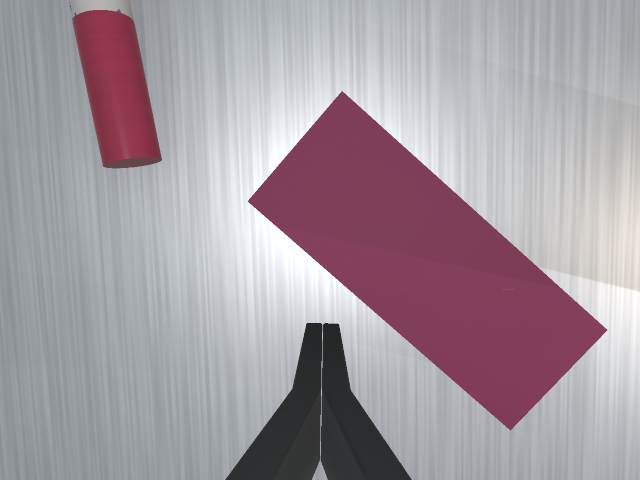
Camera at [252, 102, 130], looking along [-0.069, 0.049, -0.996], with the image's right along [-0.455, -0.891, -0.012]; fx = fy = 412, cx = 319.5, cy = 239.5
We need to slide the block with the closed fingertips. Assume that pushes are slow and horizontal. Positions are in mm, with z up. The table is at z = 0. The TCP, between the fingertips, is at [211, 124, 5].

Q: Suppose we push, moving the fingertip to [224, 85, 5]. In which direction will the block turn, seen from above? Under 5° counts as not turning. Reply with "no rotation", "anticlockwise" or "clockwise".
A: anticlockwise

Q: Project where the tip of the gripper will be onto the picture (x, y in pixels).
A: [414, 261]
